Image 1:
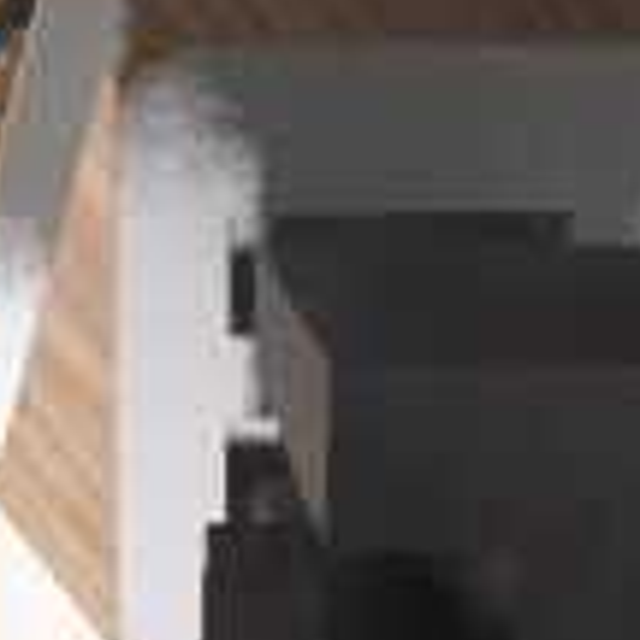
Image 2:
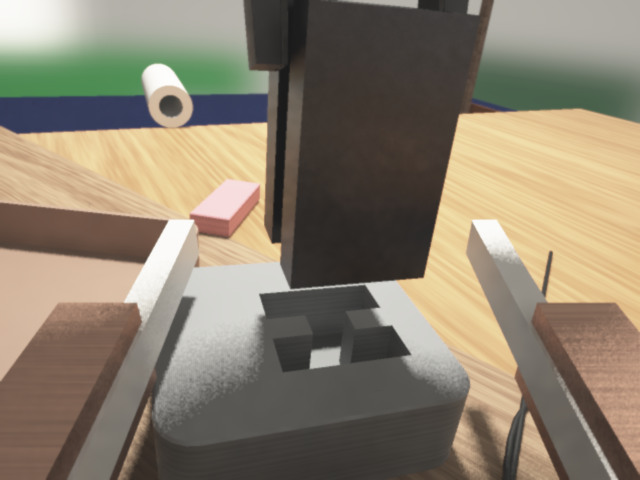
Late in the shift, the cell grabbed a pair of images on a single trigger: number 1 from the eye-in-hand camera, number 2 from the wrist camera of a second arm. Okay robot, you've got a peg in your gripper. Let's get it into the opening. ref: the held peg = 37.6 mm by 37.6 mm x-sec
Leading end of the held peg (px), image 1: [437, 423]
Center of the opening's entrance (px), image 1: [394, 379]
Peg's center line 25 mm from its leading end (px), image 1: [485, 485]
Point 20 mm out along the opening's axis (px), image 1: [422, 415]
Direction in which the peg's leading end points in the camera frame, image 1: [0.02, -0.21, 0.98]
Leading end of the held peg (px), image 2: [338, 249]
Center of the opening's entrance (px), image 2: [329, 322]
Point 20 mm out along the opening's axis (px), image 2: [336, 269]
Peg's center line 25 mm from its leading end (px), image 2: [347, 168]
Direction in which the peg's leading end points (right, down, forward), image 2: [-0.09, 0.88, 0.47]
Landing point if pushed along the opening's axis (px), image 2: [329, 323]
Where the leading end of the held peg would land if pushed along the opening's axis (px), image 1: [397, 373]
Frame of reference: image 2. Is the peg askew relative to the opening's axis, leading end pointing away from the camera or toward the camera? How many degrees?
0°
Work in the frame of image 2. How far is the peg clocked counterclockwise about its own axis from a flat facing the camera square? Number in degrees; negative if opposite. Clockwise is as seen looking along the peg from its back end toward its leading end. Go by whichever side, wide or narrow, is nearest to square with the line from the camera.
21
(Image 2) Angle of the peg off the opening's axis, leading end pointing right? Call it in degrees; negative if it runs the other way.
0
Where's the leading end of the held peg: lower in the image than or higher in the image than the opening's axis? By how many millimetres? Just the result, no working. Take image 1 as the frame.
Higher, 0.7 mm
